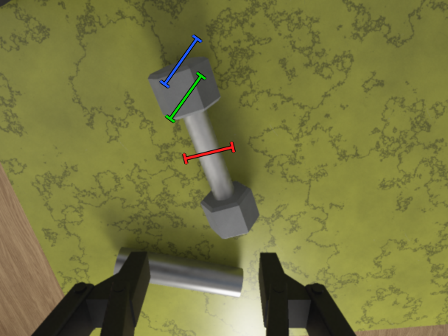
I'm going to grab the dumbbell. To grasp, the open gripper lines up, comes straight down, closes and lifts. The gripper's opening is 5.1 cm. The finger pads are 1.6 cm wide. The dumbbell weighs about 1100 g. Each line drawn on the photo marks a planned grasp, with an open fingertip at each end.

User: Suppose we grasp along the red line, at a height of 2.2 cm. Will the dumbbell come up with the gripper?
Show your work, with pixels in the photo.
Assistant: Open fingertips: (185, 158) and (232, 147)
Way in: clear.
The fingers overlap it by 1.5 cm from their tips.
Width at the pads: 2.4 cm
Once gripped, the pads press on it head-on.
Weight: about 1100 g
Center of mass: (209, 154), 0.1 cm horizontally from the middle of where it's gripped
The pads can hold that.
Answer: Yes
